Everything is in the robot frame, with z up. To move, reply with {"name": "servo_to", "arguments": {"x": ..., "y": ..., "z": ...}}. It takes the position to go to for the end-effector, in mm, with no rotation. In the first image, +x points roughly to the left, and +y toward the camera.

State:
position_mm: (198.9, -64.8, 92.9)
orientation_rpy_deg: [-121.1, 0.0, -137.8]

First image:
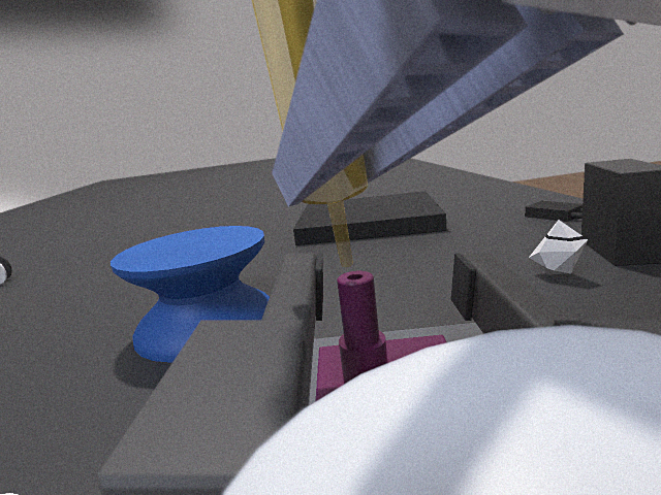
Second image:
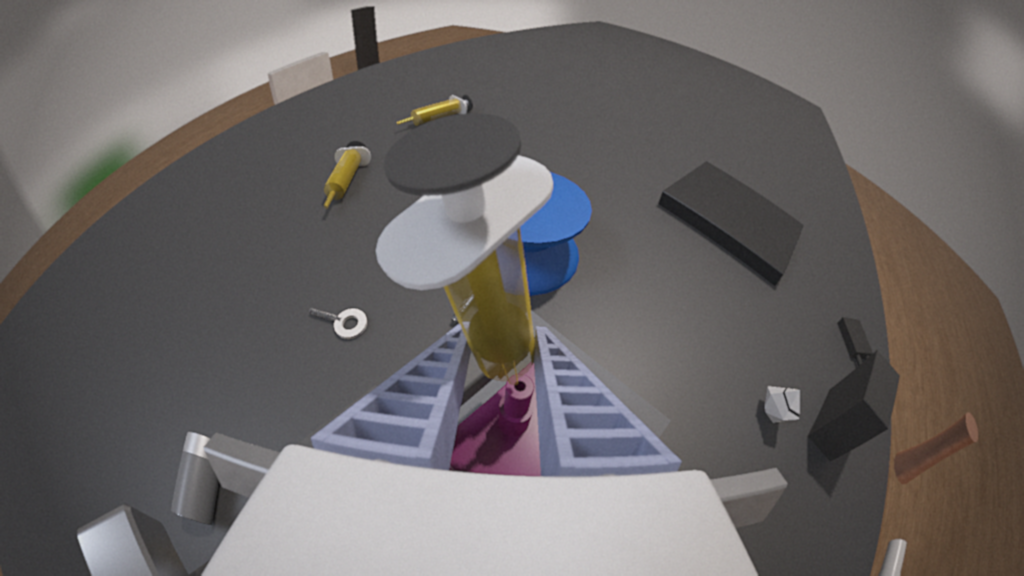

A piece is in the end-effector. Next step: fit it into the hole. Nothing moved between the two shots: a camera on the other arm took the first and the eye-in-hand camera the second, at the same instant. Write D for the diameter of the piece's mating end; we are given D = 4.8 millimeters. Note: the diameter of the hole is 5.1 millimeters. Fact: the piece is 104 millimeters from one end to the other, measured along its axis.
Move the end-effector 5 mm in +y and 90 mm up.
{"name": "servo_to", "arguments": {"x": 198.9, "y": -59.8, "z": 182.9}}
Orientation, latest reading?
[-121.1, 0.0, -137.8]
